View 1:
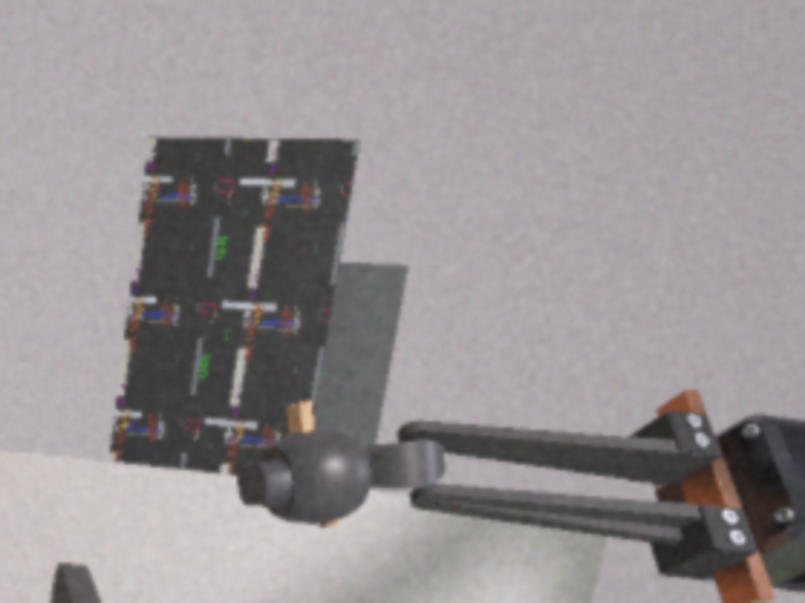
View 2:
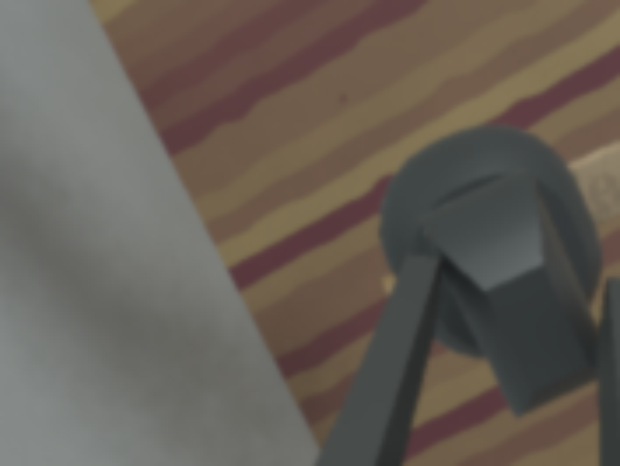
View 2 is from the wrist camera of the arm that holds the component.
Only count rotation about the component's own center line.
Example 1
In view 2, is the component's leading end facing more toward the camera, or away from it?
away
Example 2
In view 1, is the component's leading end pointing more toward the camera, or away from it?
toward
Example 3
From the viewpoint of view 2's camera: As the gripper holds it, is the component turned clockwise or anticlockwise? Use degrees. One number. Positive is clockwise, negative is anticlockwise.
-30
